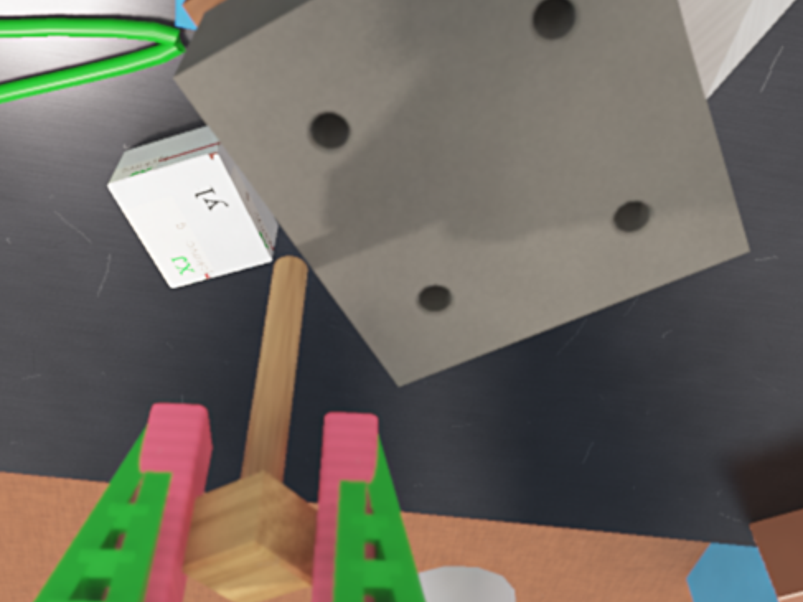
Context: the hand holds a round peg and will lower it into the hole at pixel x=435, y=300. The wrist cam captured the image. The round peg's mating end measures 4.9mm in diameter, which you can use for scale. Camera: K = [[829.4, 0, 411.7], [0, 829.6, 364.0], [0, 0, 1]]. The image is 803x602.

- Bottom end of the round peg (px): [290, 268]
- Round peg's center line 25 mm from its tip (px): [273, 396]
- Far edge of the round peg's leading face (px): [291, 280]
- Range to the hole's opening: 13.2 cm
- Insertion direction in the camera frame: [-0.02, -0.67, 0.74]
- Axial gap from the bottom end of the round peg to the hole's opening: 1.3 mm
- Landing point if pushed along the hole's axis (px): [291, 263]
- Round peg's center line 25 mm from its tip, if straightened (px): [272, 382]
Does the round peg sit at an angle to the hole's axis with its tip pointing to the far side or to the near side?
Near side
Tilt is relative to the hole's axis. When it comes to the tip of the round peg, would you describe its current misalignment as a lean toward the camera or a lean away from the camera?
Toward
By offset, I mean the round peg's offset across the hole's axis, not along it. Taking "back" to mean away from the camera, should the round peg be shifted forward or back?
back
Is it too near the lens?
Yes
